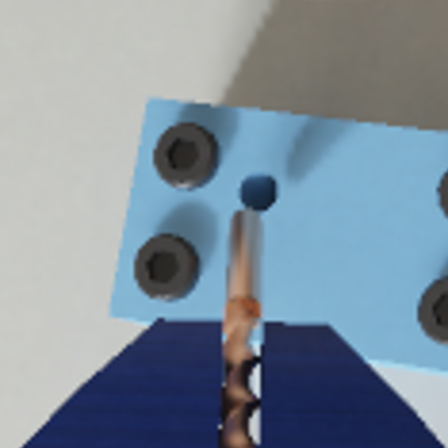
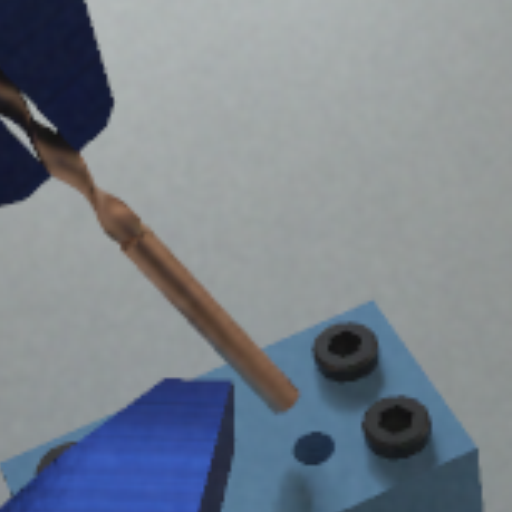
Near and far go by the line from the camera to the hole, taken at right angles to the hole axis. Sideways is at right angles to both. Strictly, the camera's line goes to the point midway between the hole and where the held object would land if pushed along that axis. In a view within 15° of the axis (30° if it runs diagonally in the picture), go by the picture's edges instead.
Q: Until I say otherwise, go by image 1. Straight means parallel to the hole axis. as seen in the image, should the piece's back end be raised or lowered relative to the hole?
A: it should be raised.
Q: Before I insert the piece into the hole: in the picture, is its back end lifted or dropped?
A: Dropped
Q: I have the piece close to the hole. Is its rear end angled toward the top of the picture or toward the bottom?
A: Bottom
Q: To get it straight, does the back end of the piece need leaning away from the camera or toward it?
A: Away from the camera
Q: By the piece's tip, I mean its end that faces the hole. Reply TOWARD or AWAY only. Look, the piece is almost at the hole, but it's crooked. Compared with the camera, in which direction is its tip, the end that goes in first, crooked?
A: AWAY
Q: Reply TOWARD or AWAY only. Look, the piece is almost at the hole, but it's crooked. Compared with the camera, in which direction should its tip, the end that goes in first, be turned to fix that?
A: TOWARD
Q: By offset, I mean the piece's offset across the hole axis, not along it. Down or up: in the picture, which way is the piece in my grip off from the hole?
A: down
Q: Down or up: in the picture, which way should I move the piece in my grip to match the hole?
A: up
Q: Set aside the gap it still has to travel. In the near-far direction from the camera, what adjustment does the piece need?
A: Move it farther from the camera.
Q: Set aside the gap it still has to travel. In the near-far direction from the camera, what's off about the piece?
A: It's too near the camera.
